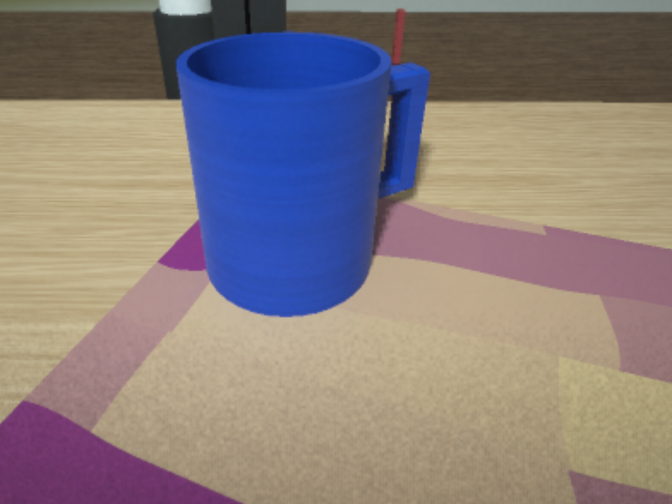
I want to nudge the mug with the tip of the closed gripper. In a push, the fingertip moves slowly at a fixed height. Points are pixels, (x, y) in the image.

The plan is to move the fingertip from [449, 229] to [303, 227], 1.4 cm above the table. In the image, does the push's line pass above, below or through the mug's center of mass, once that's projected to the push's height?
Through it

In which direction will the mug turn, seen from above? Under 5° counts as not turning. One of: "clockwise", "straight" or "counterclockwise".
straight
